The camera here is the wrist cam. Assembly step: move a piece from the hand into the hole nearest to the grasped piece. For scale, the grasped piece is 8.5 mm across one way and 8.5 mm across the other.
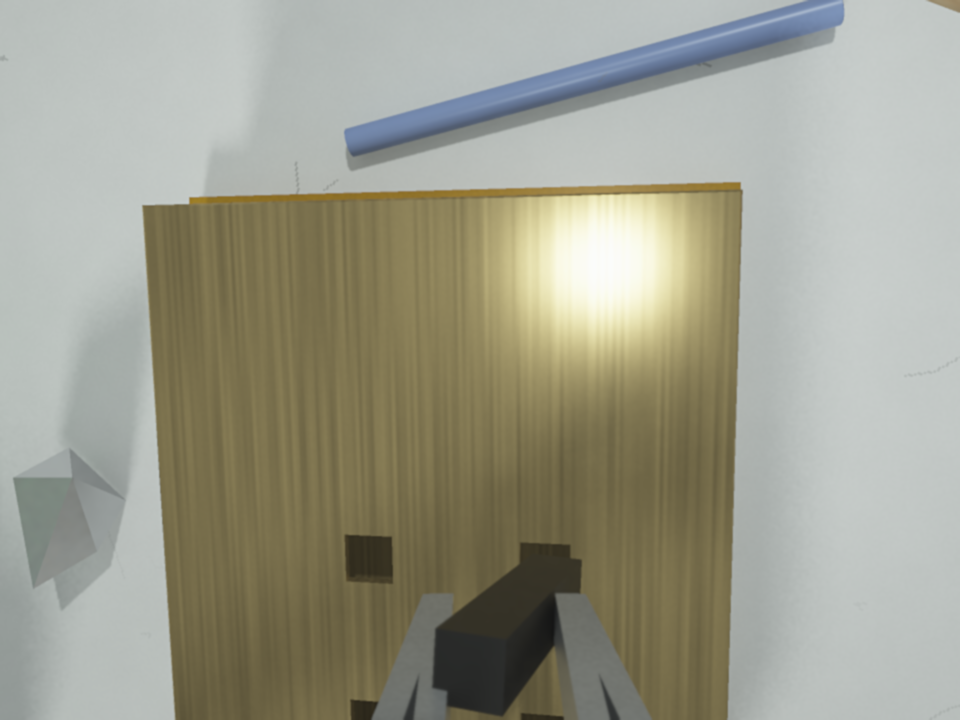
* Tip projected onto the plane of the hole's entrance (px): (559, 559)
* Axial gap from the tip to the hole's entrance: 10 mm
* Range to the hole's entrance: 14.7 cm
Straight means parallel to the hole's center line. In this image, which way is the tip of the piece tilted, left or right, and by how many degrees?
Right, 10.5 degrees
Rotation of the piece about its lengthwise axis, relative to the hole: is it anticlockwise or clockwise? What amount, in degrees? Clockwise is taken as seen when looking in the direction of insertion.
1.4 degrees clockwise
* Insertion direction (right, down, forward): [0.16, -0.12, 0.98]
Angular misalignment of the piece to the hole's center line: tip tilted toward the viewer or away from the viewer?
Away
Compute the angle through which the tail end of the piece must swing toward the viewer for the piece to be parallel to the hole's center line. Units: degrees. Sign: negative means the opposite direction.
-8.2
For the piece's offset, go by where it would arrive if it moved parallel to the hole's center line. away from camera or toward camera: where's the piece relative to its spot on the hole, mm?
toward camera, 2 mm
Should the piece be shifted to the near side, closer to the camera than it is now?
No
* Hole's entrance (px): (544, 567)
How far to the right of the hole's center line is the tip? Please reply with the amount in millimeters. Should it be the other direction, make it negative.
2
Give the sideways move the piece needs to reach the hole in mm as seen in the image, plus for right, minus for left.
-2 mm
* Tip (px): (555, 581)
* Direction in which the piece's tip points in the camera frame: [0.31, 0.05, 0.95]
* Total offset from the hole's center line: 3 mm
